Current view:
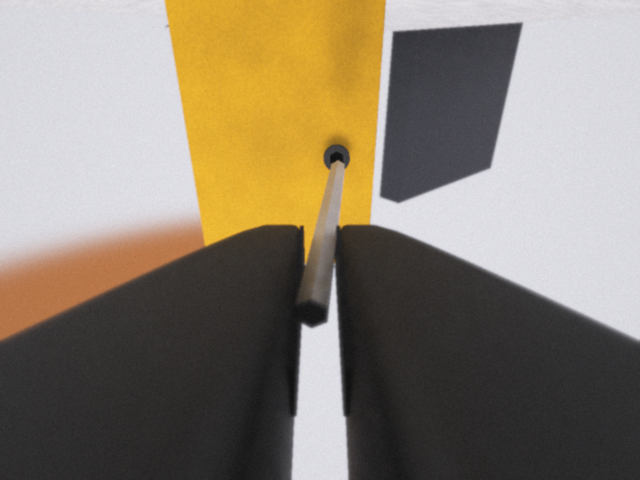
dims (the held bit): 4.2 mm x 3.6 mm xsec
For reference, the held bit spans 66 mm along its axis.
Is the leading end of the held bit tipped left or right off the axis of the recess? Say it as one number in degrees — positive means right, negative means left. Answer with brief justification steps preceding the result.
Leading end at (338, 167)
50 mm back along its center line: (323, 249)
If it were straight, that would be at (353, 256)
The difference has a component of 29.8 px left
At about 6.55 px/mm, that's 29.8 / 6.55 = 4.5 mm
Its back end leans asin(4.5 / 50) = 5° that way, so its leading end points right
=> 5
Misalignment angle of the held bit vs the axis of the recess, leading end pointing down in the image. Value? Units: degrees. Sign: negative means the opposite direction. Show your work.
Leading end at (338, 167)
50 mm back along its center line: (323, 249)
If it were straight, that would be at (353, 256)
The difference has a component of 6.1 px up in the image
At about 5.73 px/mm, that's 6.1 / 5.73 = 1.1 mm
Its back end leans asin(1.1 / 50) = 1° that way, so its leading end points down in the image
=> 1
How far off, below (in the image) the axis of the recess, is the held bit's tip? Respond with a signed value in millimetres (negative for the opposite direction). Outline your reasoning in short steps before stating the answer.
Leading end at (338, 167), recess at (336, 159)
Gap along the axis ≈ 10.2 mm
Pushed straight in, it lands at (336, 158)
Its miss has a component of 0.4 px up in the image
Scale that way ≈ 3.27 px/mm
Offset = 0.4 / 3.27 = 0.1 mm
=> -0.1
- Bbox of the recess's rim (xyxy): [329, 151, 343, 166]
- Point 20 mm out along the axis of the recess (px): (340, 178)
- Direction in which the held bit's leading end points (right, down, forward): [0.09, -0.43, 0.90]
